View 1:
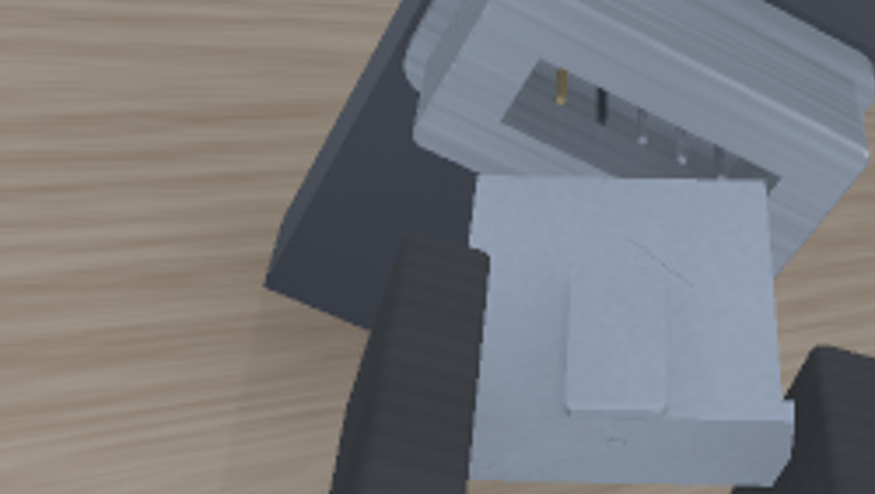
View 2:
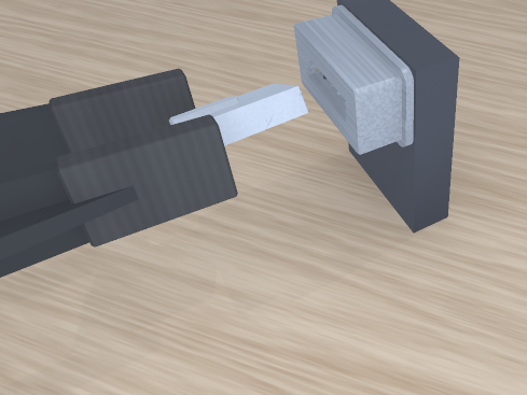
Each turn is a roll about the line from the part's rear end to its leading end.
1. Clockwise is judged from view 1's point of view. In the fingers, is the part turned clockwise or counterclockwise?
Counterclockwise
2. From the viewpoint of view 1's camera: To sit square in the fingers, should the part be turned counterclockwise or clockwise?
Clockwise
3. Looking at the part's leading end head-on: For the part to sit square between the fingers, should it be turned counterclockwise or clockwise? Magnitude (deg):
Counterclockwise, 19 deg
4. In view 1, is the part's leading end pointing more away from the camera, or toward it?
Away
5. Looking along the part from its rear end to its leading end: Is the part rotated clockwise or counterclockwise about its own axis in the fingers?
Counterclockwise
